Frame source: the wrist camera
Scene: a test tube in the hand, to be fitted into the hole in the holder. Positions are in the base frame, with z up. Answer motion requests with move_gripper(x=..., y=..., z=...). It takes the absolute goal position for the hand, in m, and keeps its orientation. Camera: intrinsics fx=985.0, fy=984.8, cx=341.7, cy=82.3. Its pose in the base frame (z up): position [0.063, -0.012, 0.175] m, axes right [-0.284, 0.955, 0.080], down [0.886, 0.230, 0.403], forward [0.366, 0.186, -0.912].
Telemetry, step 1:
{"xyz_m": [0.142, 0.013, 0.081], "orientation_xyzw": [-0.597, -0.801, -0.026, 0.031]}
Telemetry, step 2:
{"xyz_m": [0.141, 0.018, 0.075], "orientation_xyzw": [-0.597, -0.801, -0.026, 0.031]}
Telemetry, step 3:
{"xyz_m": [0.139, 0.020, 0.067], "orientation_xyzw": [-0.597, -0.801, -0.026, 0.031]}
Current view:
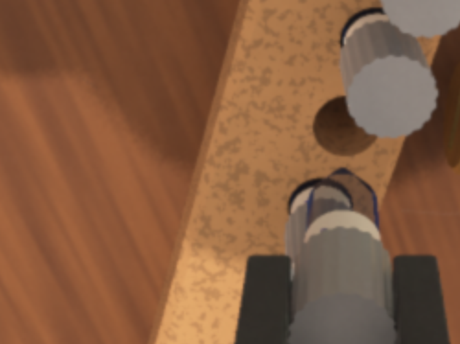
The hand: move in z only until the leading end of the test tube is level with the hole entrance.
move_gripper(x=0.139, y=0.020, z=0.052)
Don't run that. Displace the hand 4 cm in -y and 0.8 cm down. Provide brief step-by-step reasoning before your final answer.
Now at [0.139, 0.020, 0.067]
Move by [0.000, -0.040, -0.008]
x: 0.139 + 0.000 = 0.139
y: 0.020 - 0.040 = -0.020
z: 0.067 - 0.008 = 0.059
=> move_gripper(x=0.139, y=-0.020, z=0.059)
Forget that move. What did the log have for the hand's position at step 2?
[0.141, 0.018, 0.075]
